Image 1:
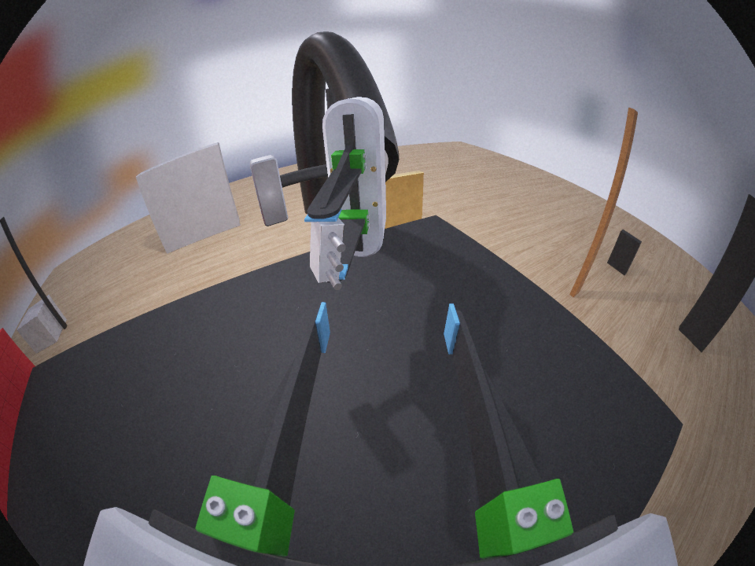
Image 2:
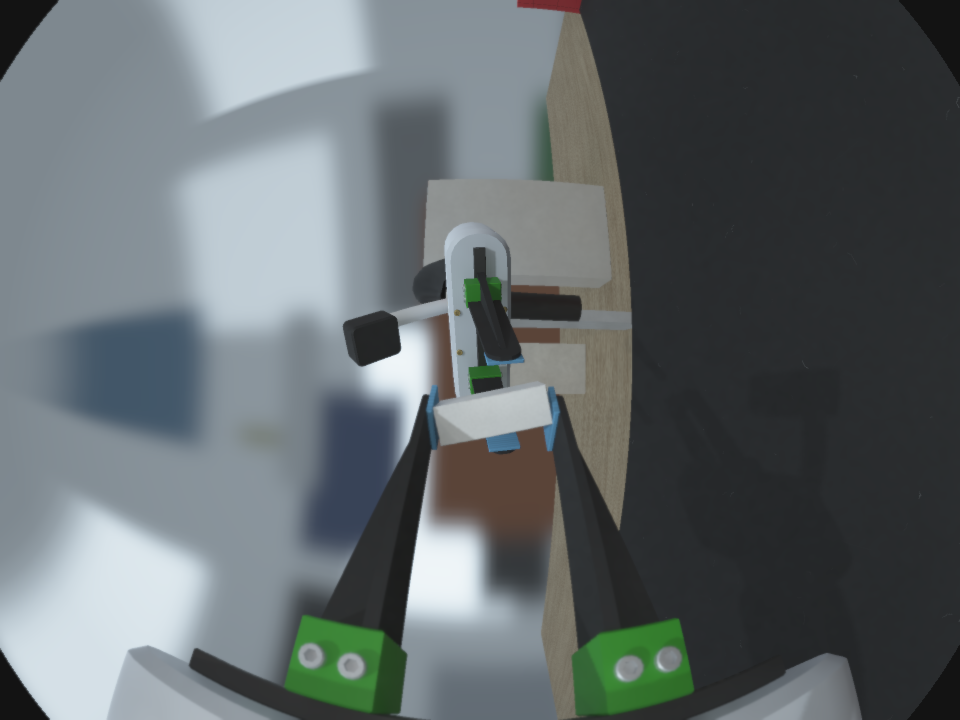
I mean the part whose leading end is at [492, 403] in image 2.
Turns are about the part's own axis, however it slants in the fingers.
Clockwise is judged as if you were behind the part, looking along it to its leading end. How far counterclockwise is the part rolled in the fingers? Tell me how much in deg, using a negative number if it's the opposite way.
12

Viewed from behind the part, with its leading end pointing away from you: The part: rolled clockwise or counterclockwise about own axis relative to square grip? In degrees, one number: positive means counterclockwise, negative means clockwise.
12

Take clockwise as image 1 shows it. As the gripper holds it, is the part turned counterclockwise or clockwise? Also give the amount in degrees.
12 deg clockwise
